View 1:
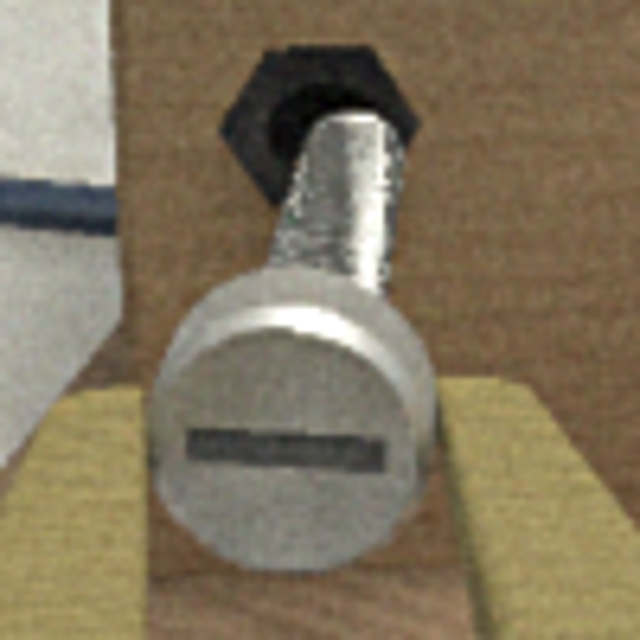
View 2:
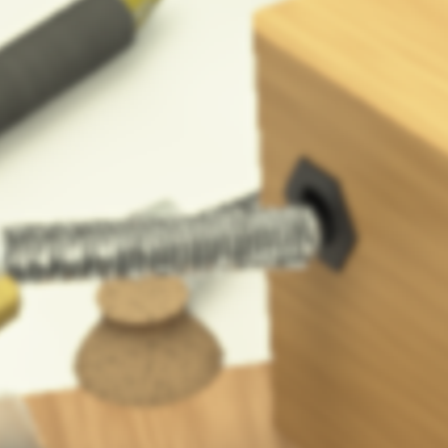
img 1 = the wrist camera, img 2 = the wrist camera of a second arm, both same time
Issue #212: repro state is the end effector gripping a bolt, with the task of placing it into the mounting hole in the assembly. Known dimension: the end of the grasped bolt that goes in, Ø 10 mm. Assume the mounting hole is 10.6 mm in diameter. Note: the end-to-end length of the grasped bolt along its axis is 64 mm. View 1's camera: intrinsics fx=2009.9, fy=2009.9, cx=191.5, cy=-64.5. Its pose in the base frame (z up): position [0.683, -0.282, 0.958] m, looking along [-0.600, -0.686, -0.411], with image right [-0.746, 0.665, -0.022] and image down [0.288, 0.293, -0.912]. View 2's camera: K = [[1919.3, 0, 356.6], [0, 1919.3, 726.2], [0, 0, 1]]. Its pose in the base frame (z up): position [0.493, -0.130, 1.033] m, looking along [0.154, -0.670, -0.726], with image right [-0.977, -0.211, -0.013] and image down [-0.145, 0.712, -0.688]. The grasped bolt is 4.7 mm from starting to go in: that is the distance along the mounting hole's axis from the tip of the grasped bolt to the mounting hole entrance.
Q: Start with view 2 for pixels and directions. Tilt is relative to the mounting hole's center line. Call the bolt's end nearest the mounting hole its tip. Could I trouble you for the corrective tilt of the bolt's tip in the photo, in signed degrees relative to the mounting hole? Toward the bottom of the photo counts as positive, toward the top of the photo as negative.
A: -16.6°
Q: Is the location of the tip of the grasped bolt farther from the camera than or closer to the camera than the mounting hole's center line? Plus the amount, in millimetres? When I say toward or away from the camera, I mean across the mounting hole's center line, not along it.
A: 2 mm closer
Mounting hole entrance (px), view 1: x=319, y=130
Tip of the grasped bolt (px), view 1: x=354, y=160
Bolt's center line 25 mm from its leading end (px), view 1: x=333, y=248
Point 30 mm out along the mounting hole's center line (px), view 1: x=349, y=307
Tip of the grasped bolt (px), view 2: x=304, y=237
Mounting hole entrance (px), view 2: x=317, y=216
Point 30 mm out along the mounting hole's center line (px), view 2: x=167, y=279
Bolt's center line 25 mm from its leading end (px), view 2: x=167, y=245
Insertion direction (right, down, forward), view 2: [0.79, -0.45, 0.41]
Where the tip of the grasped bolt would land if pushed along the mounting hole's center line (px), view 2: x=327, y=227
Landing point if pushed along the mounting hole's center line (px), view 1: x=349, y=135
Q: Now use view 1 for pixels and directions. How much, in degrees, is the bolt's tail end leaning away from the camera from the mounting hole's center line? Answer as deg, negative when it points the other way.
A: -14.9
